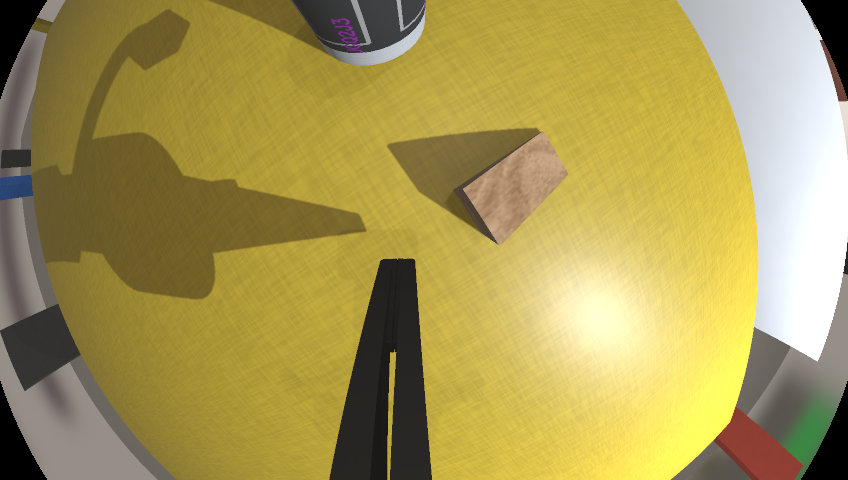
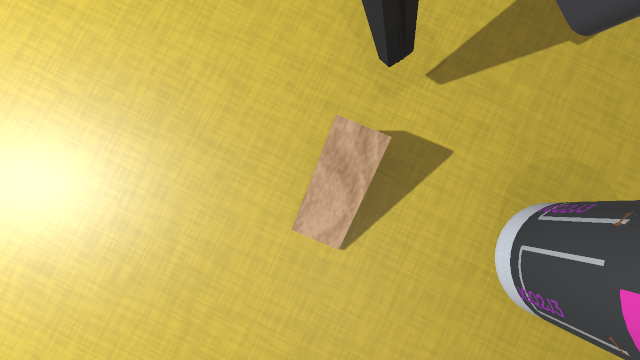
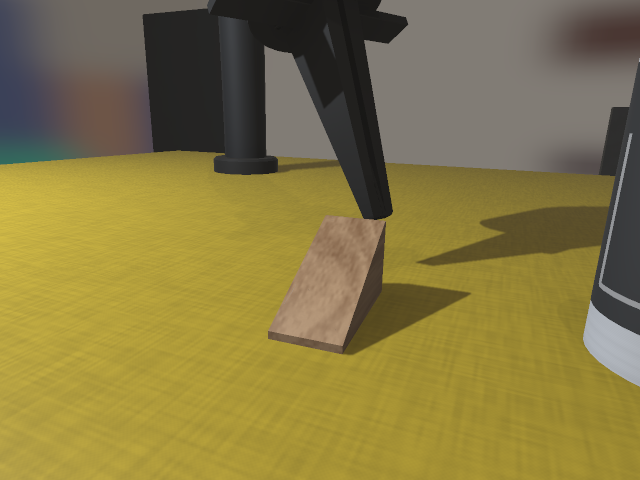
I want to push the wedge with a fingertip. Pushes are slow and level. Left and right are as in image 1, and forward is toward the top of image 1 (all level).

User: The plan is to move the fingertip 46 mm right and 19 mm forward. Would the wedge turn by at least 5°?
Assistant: Yes.
